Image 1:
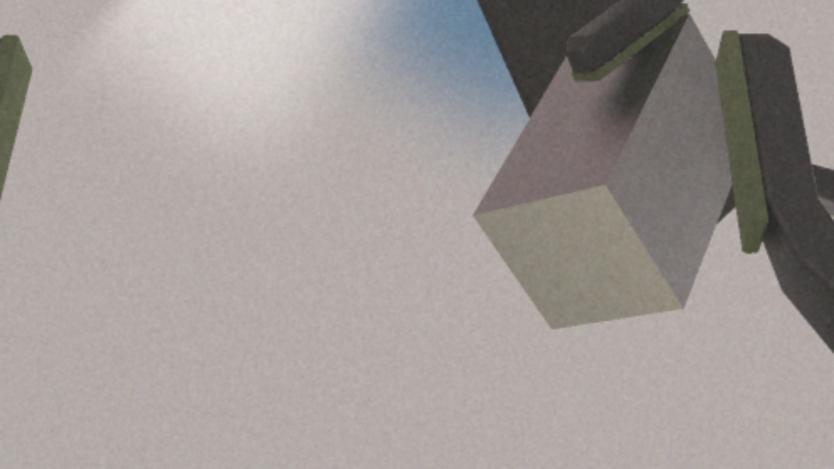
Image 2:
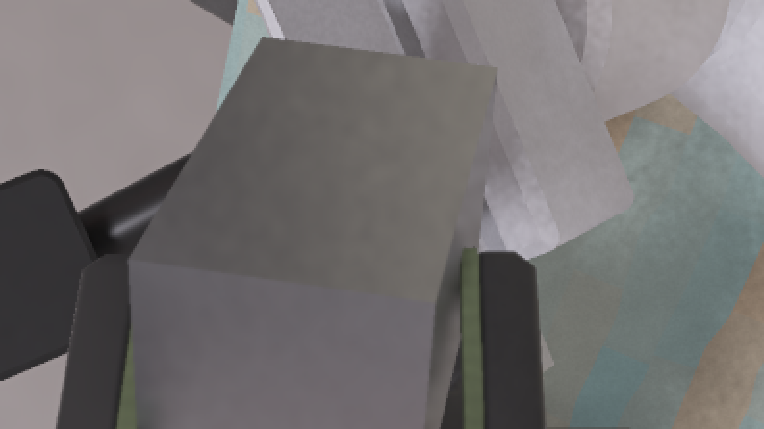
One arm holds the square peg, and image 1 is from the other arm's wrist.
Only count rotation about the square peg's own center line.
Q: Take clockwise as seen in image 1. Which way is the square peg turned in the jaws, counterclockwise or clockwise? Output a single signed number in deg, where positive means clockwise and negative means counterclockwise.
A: -4.5
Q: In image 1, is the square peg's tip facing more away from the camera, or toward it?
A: Toward
